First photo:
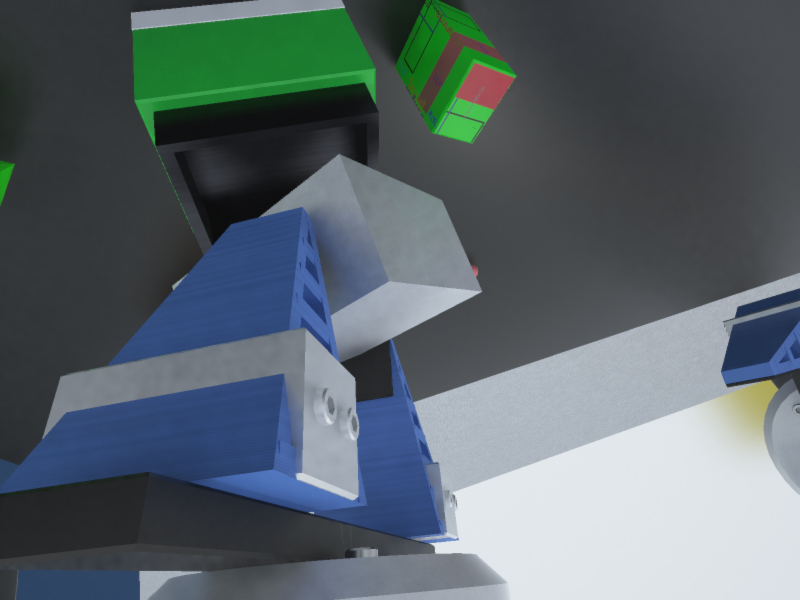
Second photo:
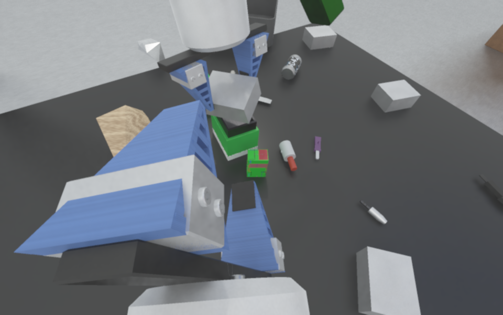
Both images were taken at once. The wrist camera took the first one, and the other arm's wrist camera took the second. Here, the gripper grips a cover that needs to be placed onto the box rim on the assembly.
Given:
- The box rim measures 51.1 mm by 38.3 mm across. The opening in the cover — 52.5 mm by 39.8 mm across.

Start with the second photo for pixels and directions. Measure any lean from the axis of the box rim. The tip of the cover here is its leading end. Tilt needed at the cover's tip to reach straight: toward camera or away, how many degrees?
Toward, 11.4°
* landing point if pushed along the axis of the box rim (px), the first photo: [299, 193]
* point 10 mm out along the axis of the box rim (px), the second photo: [233, 106]
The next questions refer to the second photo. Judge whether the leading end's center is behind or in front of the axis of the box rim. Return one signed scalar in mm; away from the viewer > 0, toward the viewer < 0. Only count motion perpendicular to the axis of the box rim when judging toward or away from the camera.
-3.9
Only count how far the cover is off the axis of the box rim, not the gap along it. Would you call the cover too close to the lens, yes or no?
Yes
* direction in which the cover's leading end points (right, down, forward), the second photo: [0.17, 0.39, 0.90]
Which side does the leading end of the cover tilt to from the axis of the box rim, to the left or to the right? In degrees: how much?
right, 13.9 deg
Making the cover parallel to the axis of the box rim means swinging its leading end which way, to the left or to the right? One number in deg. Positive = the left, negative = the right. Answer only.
13.9
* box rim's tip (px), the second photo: [233, 112]
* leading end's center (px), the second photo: [233, 104]
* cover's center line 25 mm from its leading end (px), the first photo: [345, 332]
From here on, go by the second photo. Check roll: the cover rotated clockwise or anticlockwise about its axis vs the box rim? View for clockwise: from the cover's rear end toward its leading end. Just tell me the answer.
anticlockwise
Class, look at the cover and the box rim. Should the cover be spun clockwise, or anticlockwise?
clockwise
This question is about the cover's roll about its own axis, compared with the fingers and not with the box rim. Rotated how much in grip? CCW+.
+24.4°
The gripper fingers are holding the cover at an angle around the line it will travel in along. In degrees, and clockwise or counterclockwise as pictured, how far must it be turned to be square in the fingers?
24.4 degrees, clockwise
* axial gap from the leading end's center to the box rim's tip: 17.2 mm
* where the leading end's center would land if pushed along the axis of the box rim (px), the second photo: [233, 114]
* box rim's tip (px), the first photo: [284, 191]
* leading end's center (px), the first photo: [312, 240]
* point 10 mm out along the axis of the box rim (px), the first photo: [292, 217]
